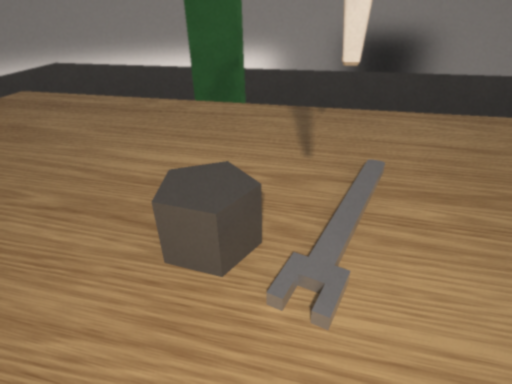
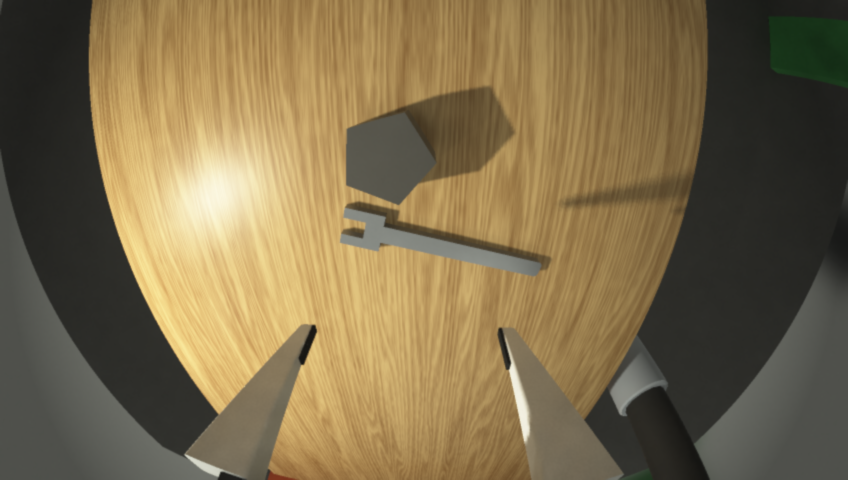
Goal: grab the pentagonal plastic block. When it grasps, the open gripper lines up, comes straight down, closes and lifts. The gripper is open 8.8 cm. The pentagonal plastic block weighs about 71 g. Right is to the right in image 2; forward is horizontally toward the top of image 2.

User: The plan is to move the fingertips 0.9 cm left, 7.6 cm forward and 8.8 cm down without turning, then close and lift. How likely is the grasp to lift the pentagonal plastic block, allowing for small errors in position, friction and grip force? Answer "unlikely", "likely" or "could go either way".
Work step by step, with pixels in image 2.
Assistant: Open fingertips: (329, 141) and (466, 138)
Their height above the table: 1.8 cm
Way in: clear.
The fingers overlap it by 2.1 cm from their tips.
Width at the pads: 4.4 cm
Once gripped, the pads press on it about 20° from head-on.
Weight: about 71 g
Center of mass: (389, 153), 0.9 cm horizontally from the middle of where it's gripped
The pads can hold that.
Answer: likely

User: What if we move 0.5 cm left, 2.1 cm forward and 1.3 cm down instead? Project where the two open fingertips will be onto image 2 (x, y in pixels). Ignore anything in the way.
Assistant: (305, 276) and (487, 279)

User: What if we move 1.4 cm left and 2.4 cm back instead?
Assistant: (302, 356) and (464, 363)

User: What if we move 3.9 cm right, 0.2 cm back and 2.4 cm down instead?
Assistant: (399, 303) and (555, 300)

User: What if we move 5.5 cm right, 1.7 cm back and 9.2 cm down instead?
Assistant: (427, 262) and (539, 261)

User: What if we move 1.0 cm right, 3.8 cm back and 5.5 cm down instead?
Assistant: (364, 314) and (490, 315)

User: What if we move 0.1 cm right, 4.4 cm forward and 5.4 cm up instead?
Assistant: (237, 338) and (561, 347)

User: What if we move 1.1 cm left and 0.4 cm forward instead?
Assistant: (295, 319) and (477, 325)

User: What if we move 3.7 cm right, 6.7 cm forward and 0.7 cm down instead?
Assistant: (383, 187) and (594, 193)
